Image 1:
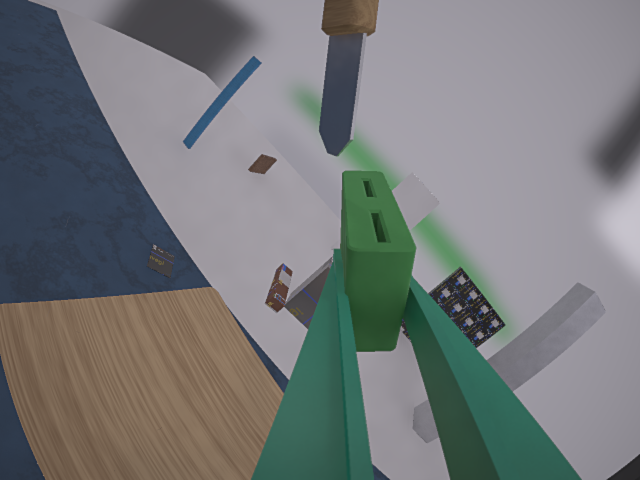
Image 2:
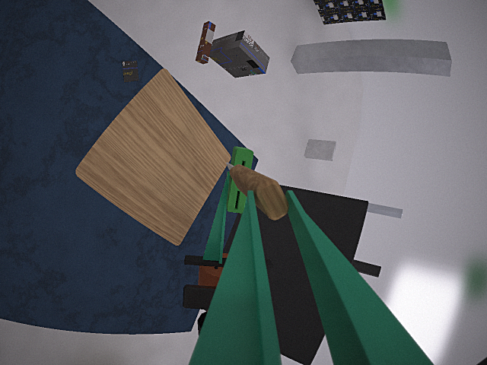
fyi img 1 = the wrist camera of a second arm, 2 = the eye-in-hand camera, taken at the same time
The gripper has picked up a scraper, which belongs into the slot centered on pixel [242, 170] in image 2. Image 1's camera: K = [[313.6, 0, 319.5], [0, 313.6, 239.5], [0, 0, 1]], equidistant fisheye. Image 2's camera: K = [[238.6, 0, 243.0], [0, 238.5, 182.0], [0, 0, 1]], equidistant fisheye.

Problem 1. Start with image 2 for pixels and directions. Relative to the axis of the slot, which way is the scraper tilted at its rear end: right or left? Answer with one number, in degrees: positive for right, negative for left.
7

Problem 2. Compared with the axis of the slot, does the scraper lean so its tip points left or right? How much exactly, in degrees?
Left, 7°

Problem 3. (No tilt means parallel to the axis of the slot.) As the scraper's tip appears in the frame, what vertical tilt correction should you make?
Tip tilted up

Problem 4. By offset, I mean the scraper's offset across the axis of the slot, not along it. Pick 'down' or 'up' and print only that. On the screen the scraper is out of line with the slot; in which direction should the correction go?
down

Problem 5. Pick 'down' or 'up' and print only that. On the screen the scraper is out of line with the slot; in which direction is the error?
up

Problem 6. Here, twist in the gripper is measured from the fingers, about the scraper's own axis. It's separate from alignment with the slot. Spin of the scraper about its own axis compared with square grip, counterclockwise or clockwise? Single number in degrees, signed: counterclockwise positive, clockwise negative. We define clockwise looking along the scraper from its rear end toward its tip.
29

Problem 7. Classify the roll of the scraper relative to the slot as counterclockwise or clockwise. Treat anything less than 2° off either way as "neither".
Counterclockwise
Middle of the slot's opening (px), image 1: [368, 186]
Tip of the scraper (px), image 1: [332, 154]
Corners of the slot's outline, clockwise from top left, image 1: [362, 178], [368, 178], [374, 196], [367, 196]
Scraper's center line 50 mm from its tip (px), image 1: [347, 28]
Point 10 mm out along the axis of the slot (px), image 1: [369, 163]
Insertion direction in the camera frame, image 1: [0.00, 0.87, 0.49]
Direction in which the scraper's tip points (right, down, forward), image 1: [-0.10, 0.89, 0.45]
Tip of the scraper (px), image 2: [229, 170]
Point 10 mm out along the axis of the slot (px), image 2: [243, 172]
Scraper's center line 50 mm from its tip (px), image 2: [240, 177]
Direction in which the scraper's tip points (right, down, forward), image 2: [-0.23, -0.17, 0.96]
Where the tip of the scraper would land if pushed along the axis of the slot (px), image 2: [229, 168]
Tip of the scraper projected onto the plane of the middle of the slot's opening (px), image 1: [332, 185]
